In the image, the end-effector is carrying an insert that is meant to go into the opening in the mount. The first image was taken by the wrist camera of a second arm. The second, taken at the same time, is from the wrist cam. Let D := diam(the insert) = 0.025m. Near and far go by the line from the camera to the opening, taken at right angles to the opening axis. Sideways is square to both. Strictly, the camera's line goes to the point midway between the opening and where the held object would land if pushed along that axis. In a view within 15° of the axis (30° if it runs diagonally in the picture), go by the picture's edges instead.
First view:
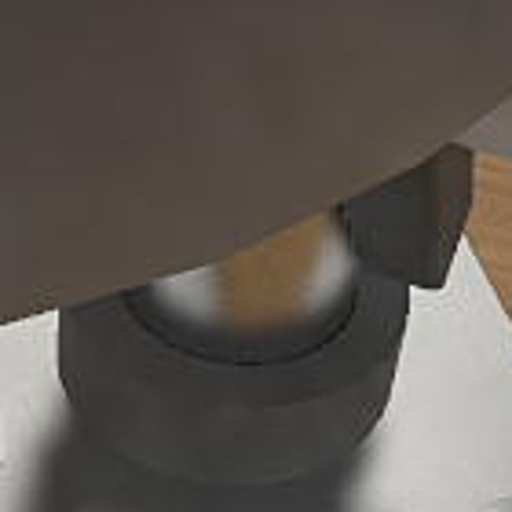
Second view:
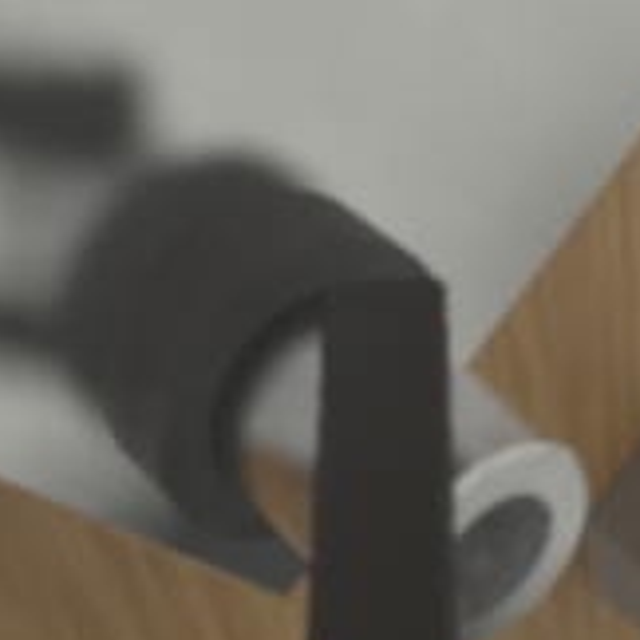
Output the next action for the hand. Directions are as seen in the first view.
It's lined up and straight, so guide it straight in.
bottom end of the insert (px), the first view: (237, 277)
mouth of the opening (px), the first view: (238, 278)
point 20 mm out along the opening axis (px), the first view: (259, 132)
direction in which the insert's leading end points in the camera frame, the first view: [-0.19, 0.73, 0.65]
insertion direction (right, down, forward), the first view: [-0.18, 0.74, 0.65]
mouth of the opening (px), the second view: (311, 396)
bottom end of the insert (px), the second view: (311, 397)
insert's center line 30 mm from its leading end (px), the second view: (493, 557)
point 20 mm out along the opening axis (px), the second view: (428, 497)
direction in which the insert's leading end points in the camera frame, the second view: [-0.61, -0.52, 0.60]
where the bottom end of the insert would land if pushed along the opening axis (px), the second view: (310, 396)
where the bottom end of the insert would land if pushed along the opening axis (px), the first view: (237, 278)
